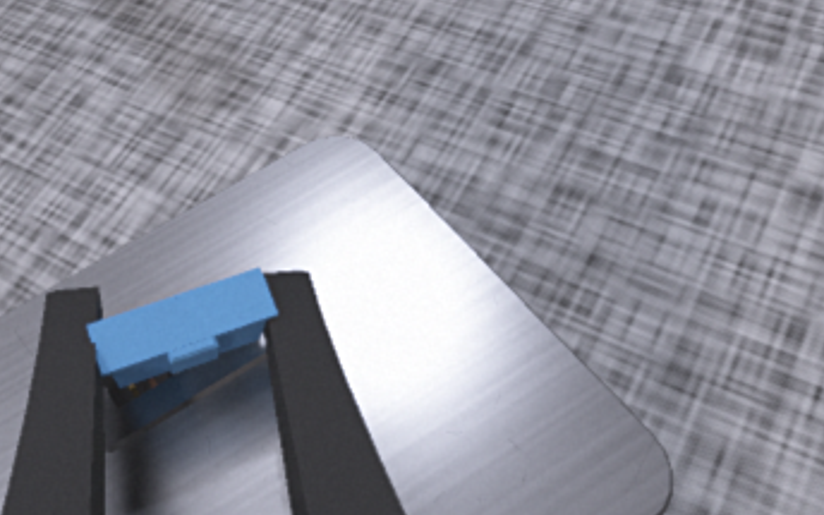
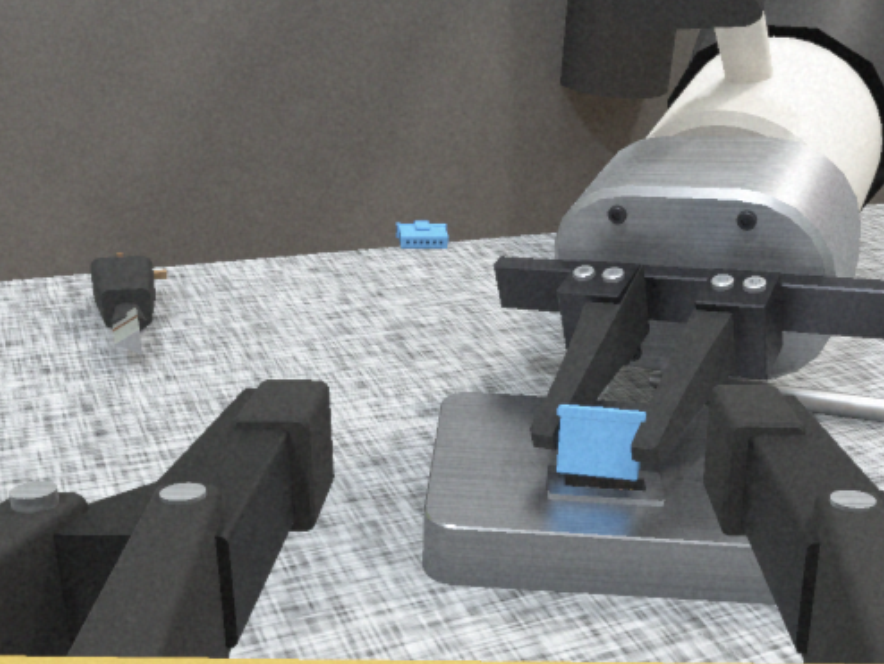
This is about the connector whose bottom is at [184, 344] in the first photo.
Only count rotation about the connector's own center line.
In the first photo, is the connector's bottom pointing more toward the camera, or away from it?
away
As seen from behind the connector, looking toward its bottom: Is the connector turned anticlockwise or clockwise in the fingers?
anticlockwise
